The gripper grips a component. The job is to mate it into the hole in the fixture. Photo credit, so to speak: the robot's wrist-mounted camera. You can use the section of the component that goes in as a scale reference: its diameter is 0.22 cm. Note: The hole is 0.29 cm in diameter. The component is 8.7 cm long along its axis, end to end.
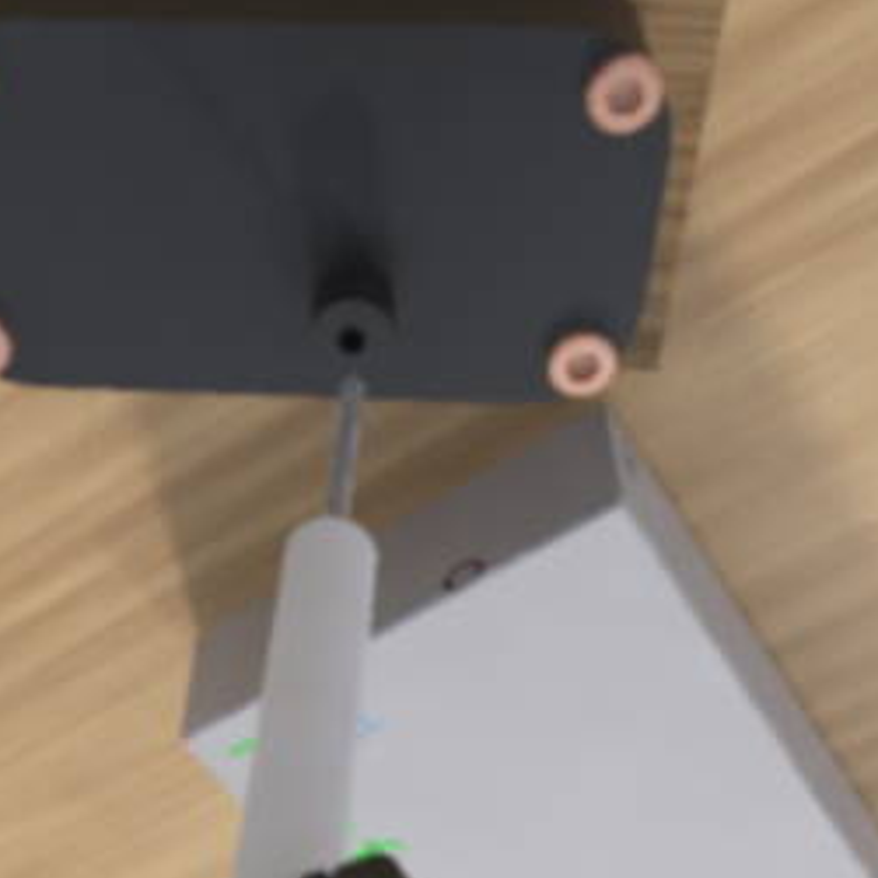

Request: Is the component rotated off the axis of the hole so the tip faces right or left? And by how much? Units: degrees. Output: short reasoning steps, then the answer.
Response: Tip at (354, 371)
50 mm back along its center line: (314, 680)
If it were straight, that would be at (339, 672)
The difference has a component of 24.8 px left
At about 13.2 px/mm, that's 24.8 / 13.2 = 1.9 mm
Its back end leans asin(1.9 / 50) = 2° that way, so its tip points right
Answer: 2° right
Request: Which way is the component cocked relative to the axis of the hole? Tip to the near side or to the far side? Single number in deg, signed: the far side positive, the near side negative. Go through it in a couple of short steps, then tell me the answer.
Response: If it were straight, the component would be seen about 26° from end-on
It's seen about 27° from end-on
Its back end leans 27 - 26 = 1° to the far side, so its tip points to the near side
Answer: -1
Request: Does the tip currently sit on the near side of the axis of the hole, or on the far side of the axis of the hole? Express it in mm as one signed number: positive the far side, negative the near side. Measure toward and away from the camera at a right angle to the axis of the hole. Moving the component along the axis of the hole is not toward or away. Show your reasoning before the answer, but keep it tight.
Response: Tip at (354, 371), hole at (351, 341)
Gap along the axis ≈ 5.3 mm
Pushed straight in, it lands at (355, 347)
Its miss has a component of 6.8 px to the far side
Scale that way ≈ 9.39 px/mm
Offset = 6.8 / 9.39 = 0.7 mm
Answer: +0.7
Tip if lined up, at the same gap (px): (350, 364)
